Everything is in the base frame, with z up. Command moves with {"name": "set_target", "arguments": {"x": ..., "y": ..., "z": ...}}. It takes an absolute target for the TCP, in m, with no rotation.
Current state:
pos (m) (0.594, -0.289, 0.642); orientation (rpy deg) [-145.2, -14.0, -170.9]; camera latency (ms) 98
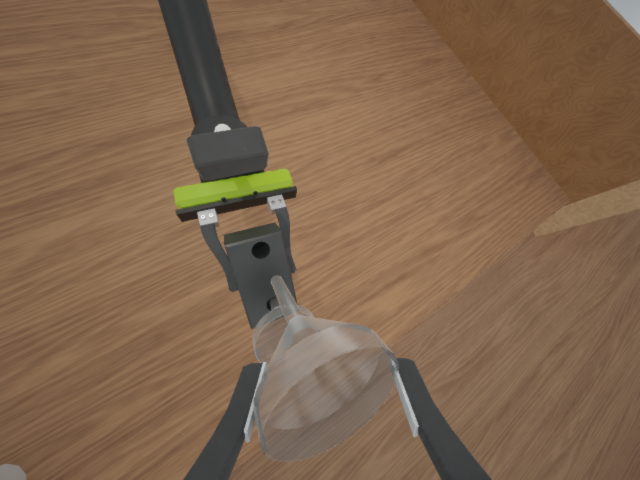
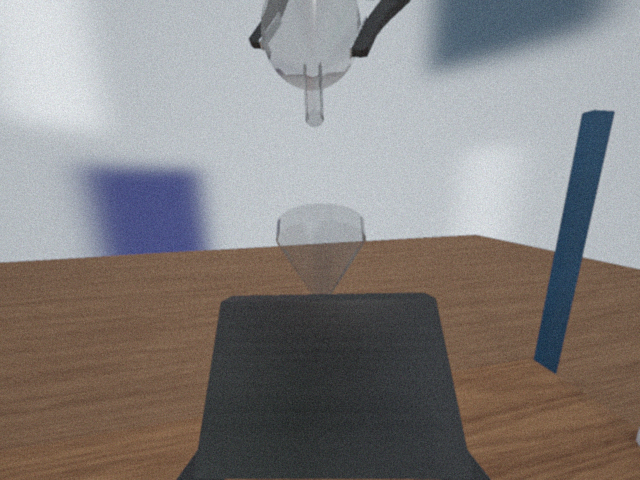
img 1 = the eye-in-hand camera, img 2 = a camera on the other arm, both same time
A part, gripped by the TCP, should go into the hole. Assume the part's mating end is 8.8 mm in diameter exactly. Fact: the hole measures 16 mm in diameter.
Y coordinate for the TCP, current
-0.289
